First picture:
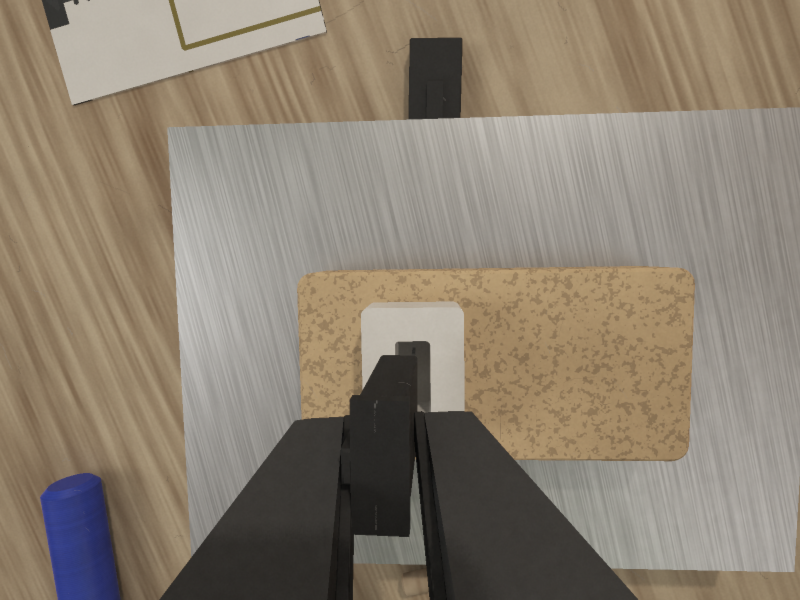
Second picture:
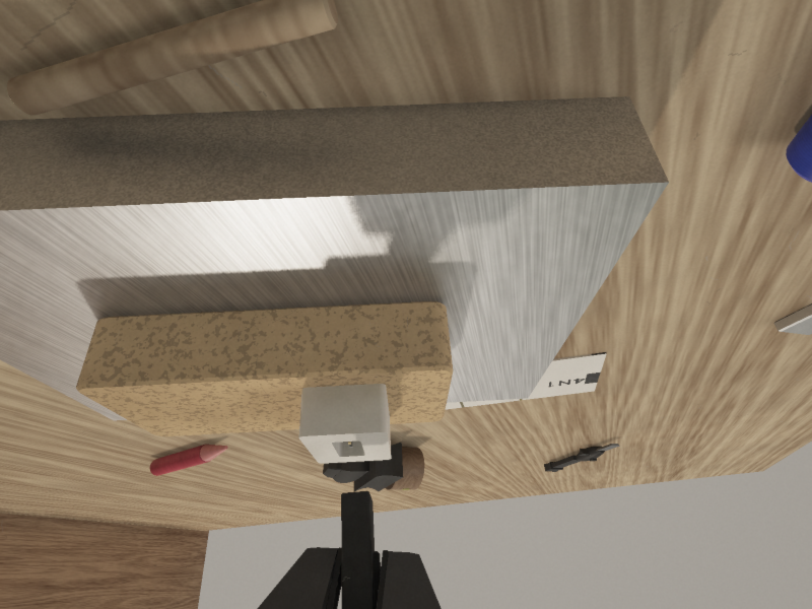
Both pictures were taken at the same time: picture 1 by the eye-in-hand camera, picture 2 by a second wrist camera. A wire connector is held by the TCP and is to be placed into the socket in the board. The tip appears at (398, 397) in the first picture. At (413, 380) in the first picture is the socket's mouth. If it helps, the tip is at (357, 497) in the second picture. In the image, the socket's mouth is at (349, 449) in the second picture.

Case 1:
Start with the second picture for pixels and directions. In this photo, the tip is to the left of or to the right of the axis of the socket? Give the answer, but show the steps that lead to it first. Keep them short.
Tip at (357, 497), socket at (349, 449)
Gap along the axis ≈ 11.8 mm
Pushed straight in, it lands at (357, 448)
Its miss has a component of 8.4 px right
Scale that way ≈ 3.85 px/mm
Offset = 8.4 / 3.85 = 2.2 mm
Final answer: Right
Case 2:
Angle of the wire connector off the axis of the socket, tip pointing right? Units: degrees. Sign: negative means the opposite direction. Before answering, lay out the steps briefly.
Tip at (357, 497)
20 mm back along its center line: (360, 591)
If it were straight, that would be at (357, 591)
The difference has a component of 2.2 px right
At about 4.43 px/mm, that's 2.2 / 4.43 = 0.5 mm
Its tail end leans asin(0.5 / 20) = 1° that way, so its tip points left
Final answer: -1
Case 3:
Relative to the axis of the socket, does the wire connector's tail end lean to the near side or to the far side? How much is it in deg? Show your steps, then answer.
If it were straight, the wire connector would be seen about 82° from end-on
It's seen about 81° from end-on
Its tail end leans 82 - 81 = 1° to the near side, so its tip points to the far side
Final answer: Near side, 1°
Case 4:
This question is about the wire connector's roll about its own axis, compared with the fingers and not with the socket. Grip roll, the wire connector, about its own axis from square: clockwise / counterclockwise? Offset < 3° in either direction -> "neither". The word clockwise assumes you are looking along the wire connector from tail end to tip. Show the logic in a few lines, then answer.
Across its tip, its midline runs from (344, 498) to (371, 496)
Square in the fingers, that would run from (344, 498) to (371, 495)
So it's rolled about 2° clockwise
Final answer: neither
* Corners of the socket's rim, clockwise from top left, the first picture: (394, 341), (430, 341), (431, 418), (396, 418)
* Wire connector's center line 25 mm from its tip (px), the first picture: (382, 459)
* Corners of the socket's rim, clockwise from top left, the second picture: (331, 442), (360, 440), (365, 455), (339, 457)
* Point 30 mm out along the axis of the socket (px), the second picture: (348, 582)
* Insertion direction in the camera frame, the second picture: [-0.05, -0.86, 0.51]
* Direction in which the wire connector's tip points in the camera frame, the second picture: [-0.08, -0.85, 0.52]
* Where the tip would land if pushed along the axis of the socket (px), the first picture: (402, 379)
